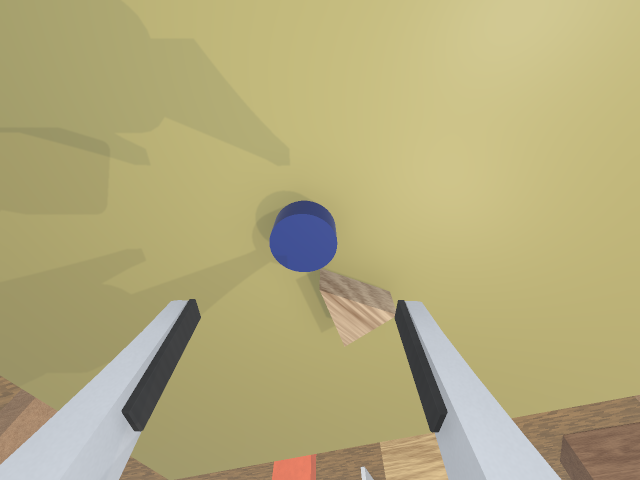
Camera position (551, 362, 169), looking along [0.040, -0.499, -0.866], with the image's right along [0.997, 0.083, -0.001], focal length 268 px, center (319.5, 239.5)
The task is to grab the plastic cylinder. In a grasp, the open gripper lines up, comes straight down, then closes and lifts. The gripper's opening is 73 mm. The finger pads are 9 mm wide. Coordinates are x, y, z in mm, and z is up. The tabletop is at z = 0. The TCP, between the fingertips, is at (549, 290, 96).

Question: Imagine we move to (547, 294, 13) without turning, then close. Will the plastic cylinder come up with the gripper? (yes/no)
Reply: no
